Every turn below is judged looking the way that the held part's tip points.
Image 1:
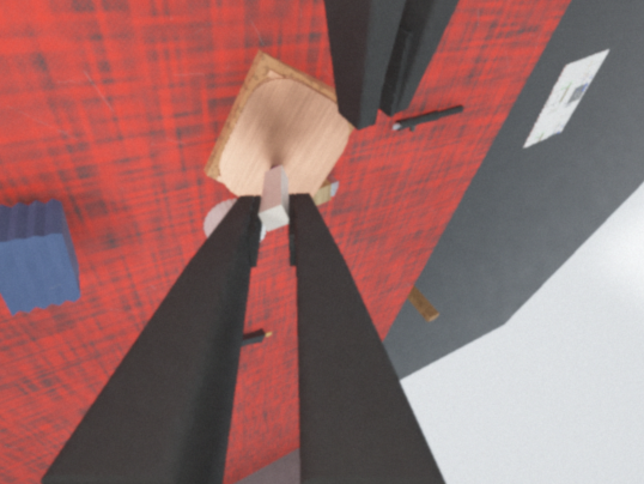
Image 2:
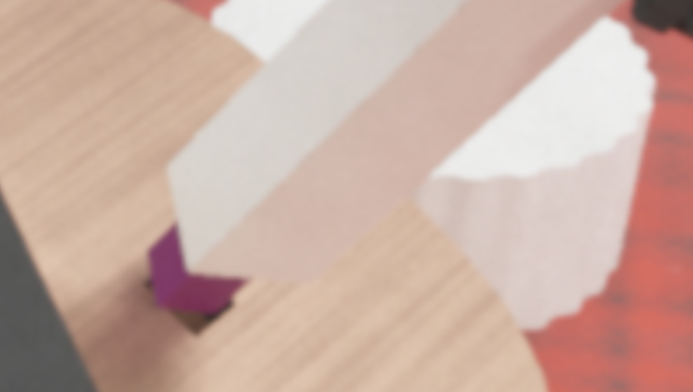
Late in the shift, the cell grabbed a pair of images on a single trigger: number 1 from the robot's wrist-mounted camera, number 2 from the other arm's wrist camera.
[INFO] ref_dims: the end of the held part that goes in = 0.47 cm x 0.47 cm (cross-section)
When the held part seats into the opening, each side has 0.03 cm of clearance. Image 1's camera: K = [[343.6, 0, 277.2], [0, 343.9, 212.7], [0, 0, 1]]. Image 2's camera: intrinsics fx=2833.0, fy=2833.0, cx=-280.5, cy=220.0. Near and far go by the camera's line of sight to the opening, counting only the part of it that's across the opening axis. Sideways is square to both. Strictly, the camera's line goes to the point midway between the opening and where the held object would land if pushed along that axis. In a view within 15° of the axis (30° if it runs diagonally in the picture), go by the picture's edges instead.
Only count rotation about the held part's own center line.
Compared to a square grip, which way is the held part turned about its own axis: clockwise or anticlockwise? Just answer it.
Anticlockwise

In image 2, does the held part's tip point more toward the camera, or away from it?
Away
